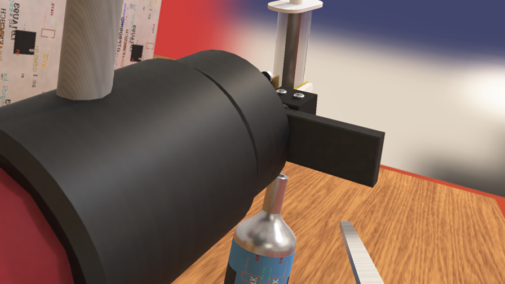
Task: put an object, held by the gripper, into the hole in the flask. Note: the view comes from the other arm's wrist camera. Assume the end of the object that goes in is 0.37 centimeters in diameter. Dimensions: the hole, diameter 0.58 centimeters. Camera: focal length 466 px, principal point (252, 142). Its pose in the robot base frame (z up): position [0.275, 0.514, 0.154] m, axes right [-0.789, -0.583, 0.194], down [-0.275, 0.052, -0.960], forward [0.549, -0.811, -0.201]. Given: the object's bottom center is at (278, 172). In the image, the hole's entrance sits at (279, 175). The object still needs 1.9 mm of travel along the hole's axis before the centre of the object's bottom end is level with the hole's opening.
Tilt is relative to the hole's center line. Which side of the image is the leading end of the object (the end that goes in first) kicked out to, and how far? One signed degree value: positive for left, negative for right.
-5°
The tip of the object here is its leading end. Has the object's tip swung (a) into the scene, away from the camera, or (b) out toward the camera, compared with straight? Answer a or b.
a
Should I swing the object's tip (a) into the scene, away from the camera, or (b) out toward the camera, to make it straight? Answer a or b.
b
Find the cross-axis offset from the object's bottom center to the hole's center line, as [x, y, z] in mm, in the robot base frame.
[0.1, -1.1, 0.0]
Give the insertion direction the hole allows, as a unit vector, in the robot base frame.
[0.00, 0.00, -1.00]
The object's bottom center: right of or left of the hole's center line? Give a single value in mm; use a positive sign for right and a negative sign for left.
-0.5
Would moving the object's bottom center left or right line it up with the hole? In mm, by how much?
0.5 mm right
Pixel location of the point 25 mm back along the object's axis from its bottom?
(283, 131)
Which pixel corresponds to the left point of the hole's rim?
(273, 174)
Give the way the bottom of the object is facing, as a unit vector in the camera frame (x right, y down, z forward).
[-0.06, 0.88, 0.47]
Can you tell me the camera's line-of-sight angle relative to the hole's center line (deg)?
75
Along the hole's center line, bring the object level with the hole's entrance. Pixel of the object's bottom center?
(278, 175)
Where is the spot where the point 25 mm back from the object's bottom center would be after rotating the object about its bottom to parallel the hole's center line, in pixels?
(288, 127)
